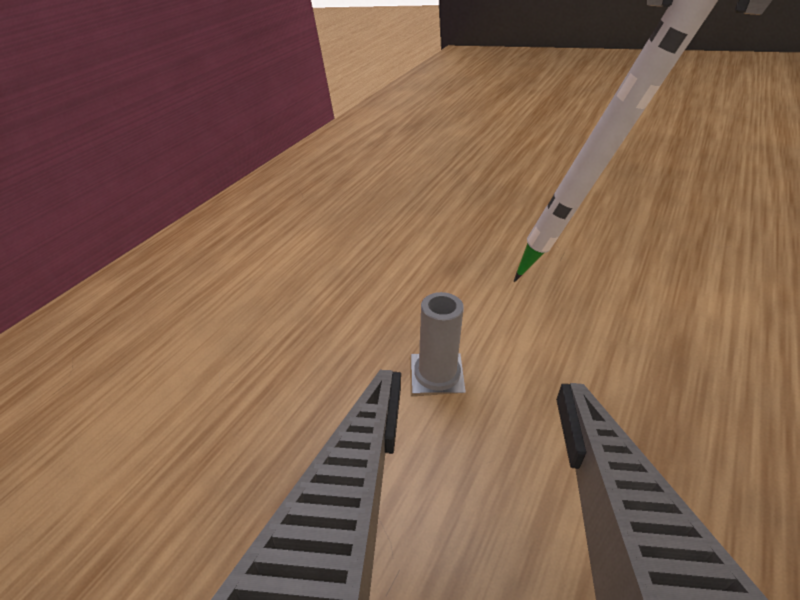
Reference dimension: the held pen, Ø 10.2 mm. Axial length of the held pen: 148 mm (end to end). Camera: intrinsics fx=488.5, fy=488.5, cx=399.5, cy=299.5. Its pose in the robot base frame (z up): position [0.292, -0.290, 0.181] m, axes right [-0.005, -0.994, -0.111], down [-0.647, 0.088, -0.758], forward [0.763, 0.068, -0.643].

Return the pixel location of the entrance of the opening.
(442, 305)

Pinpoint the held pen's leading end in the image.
(514, 281)

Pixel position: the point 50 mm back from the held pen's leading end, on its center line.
(573, 188)

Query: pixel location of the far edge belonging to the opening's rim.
(444, 296)

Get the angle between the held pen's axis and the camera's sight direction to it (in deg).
52°

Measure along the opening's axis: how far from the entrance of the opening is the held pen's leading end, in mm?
3.7 mm

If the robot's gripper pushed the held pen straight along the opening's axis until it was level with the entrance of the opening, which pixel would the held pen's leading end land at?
(513, 288)

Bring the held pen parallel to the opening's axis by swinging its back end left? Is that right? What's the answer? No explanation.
yes

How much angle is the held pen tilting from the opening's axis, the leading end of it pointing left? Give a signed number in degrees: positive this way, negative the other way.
17

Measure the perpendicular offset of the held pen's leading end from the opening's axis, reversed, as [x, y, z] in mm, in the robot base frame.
[-11.4, 31.9, 3.6]

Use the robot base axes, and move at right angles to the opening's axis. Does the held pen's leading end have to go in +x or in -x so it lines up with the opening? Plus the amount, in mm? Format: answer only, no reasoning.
-x, 11.4 mm

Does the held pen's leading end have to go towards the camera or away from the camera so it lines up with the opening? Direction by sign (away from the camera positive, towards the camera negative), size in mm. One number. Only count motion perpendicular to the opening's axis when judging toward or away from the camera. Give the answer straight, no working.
-17.9

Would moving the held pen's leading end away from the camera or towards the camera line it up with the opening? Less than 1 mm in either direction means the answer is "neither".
towards

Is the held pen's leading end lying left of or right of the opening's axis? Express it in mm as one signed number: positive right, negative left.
28.9

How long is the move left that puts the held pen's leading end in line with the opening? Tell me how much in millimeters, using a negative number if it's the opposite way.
28.9

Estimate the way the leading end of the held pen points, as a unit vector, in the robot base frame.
[0.13, 0.37, -0.92]

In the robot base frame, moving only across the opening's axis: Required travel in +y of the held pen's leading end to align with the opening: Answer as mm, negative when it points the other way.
31.9

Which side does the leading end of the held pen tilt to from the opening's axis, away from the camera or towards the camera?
away

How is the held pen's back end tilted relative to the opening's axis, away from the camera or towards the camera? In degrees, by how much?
towards, 4°
